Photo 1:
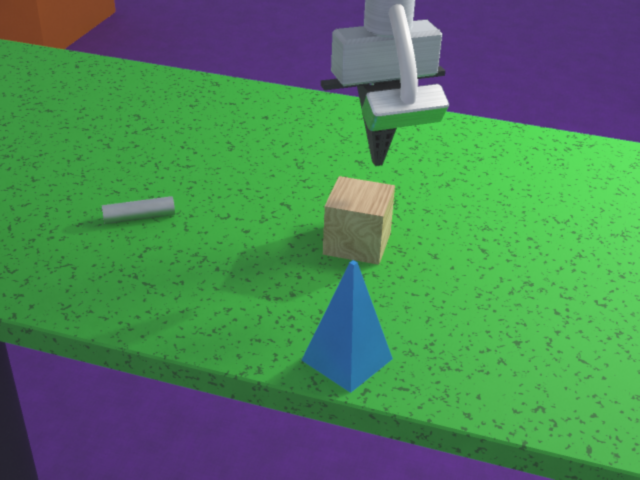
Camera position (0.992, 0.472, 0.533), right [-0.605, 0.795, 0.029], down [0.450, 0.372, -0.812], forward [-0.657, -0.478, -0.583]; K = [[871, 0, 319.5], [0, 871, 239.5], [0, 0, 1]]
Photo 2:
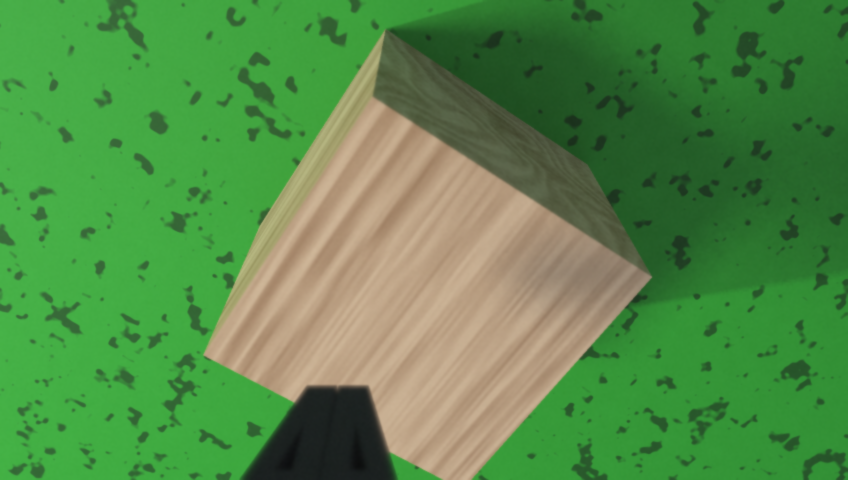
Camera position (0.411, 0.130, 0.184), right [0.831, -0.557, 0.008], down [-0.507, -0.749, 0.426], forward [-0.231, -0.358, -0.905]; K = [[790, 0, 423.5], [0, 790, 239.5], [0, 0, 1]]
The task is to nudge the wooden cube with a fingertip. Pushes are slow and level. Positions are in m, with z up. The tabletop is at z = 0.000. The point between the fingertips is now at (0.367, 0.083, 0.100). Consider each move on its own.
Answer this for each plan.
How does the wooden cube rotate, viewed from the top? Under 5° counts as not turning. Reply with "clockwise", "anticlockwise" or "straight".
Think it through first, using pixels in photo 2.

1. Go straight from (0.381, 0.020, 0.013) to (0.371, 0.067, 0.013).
Center of mass: (421, 246)
Path: (561, 339) to (426, 219)
The line of the push goes through the center of mass.
That leaves almost no lever to turn it.
Answer: straight

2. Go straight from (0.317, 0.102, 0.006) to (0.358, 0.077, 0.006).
Center of mass: (421, 246)
Path: (162, 213) to (357, 205)
The line of the push goes through the center of mass.
The fingertip meets that side 36° from head-on, so it slides along it, and the force ends up right of the center of mass.
That turns it counterclockwise.
Answer: anticlockwise
